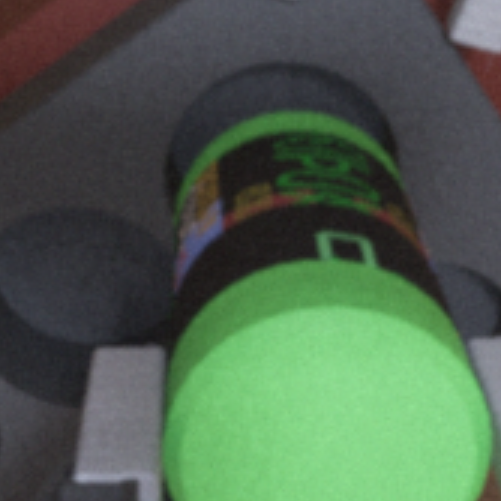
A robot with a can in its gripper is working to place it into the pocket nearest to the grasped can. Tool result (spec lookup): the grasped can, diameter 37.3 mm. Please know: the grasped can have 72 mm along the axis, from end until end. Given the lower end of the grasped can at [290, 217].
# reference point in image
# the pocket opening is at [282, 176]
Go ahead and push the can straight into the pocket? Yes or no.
Yes. It's lined up and straight, so guide it straight in.
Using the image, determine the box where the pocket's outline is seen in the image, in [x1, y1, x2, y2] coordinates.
[164, 61, 400, 283]
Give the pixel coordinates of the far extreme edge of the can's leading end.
[304, 307]
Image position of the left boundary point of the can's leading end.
[190, 232]
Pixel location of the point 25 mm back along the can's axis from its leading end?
[300, 283]
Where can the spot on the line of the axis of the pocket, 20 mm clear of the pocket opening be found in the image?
[288, 220]
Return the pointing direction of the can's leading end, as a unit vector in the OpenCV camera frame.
[0.01, -0.42, 0.91]
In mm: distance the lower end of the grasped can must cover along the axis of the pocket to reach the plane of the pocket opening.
15.8 mm
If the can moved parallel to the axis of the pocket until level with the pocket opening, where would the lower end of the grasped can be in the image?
[285, 182]
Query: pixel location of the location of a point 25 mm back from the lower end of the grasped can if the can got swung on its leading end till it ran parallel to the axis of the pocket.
[300, 283]
